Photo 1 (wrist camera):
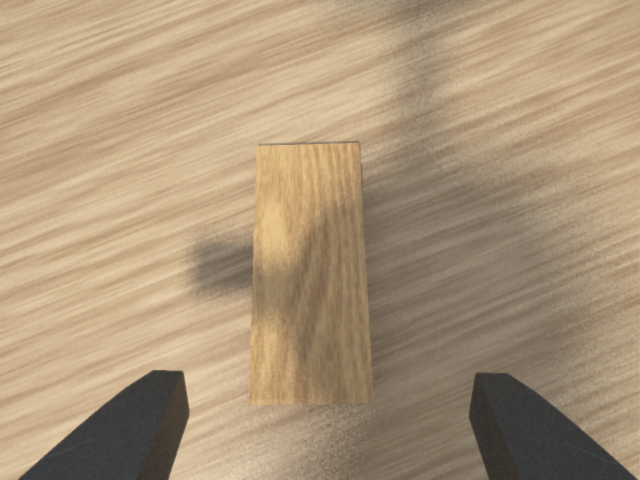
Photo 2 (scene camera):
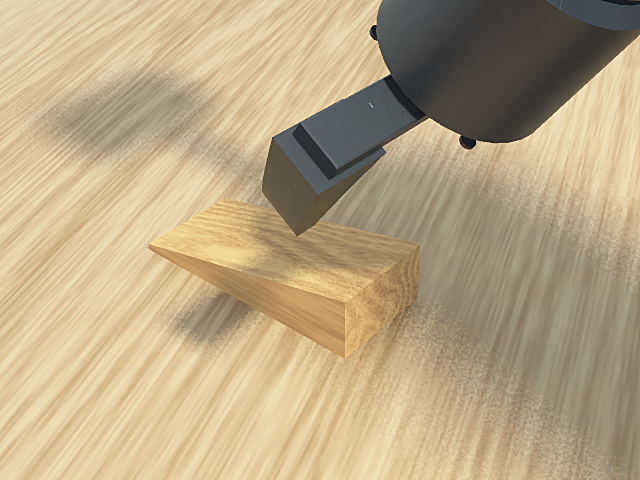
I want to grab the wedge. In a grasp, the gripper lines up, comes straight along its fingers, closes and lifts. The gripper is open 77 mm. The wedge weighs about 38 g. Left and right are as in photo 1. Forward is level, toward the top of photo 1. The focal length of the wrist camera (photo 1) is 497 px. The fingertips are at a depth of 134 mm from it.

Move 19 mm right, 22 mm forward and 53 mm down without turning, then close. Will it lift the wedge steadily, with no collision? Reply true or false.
false

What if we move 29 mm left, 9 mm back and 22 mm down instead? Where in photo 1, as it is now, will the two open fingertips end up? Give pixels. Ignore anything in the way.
(111, 410) and (357, 413)

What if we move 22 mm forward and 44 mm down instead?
(223, 312) and (434, 313)

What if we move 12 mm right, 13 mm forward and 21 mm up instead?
(217, 344) and (548, 346)

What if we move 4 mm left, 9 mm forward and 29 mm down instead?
(201, 350) and (434, 352)
